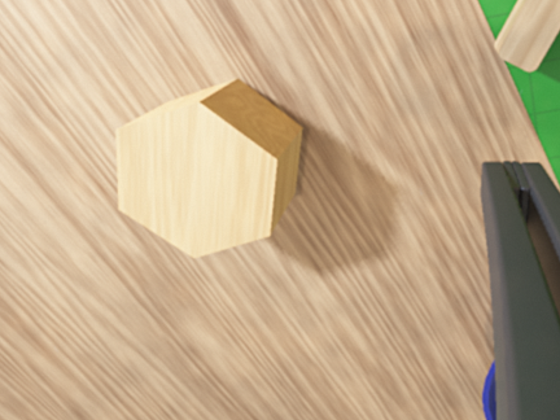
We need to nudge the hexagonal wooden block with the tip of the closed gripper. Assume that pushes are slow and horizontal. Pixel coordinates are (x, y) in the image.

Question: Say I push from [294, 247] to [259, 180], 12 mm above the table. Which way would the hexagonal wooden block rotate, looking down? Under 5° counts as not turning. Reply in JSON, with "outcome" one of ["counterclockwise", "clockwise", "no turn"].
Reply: {"outcome": "counterclockwise"}
